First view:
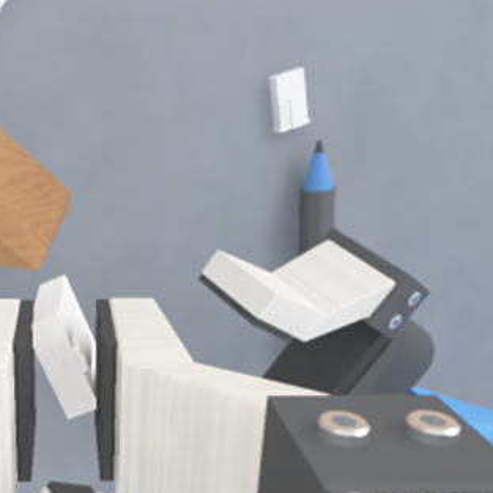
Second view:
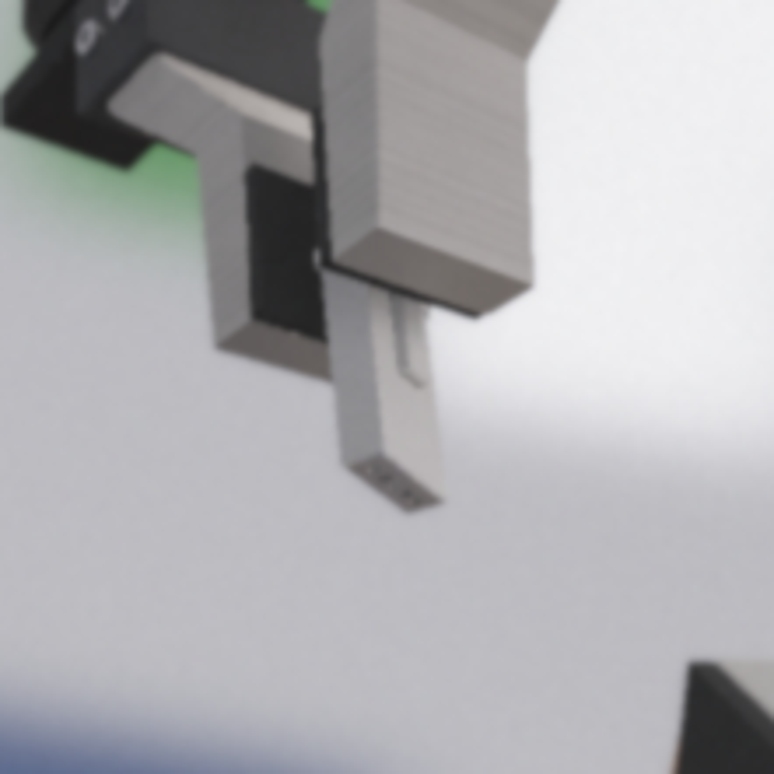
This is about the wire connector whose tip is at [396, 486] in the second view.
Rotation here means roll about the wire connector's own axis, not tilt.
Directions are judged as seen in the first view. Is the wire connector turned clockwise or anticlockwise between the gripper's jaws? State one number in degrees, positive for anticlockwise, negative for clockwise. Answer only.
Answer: 23.4
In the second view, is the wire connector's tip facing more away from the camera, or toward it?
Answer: toward
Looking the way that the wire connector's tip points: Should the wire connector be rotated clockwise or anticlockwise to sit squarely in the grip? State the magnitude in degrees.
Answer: clockwise, 23.4 degrees
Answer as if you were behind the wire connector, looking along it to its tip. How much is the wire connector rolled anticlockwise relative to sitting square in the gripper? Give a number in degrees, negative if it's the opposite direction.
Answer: 23.4
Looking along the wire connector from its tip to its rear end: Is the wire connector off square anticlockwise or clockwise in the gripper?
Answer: clockwise
